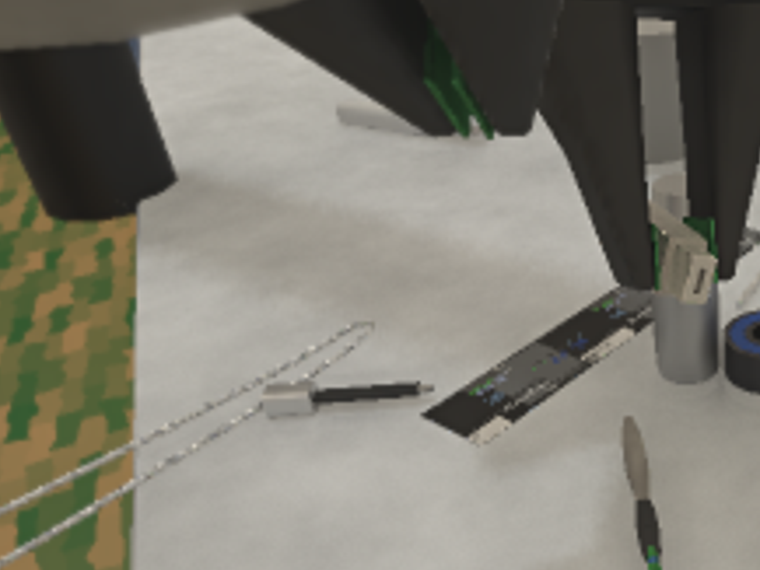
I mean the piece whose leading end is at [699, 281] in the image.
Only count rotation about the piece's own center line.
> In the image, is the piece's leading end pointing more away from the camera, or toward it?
Toward
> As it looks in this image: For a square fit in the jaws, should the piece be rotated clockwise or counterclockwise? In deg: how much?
13° counterclockwise
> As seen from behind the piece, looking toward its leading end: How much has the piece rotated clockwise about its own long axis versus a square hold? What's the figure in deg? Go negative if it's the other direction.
-13
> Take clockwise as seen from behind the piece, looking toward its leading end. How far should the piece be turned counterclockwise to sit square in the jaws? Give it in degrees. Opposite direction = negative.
-13
